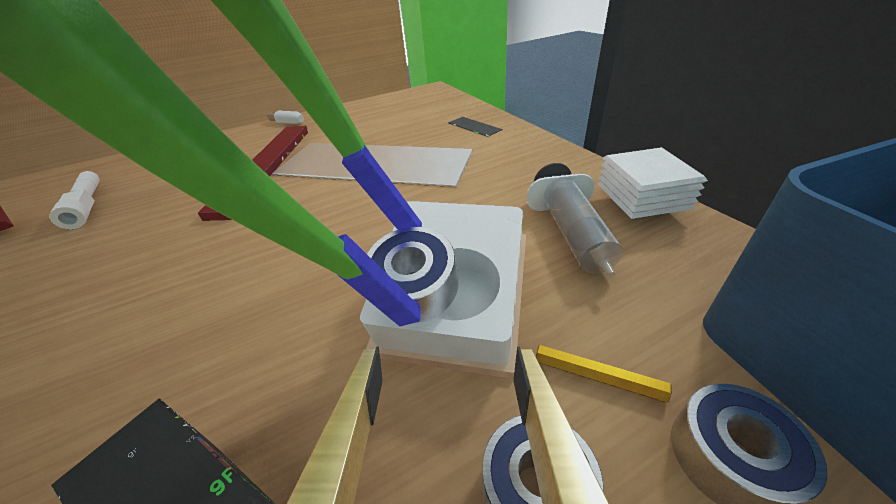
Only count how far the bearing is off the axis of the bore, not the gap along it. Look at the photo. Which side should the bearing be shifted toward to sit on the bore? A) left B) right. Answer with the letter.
B
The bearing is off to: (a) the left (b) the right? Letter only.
a
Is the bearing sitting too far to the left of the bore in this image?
Yes
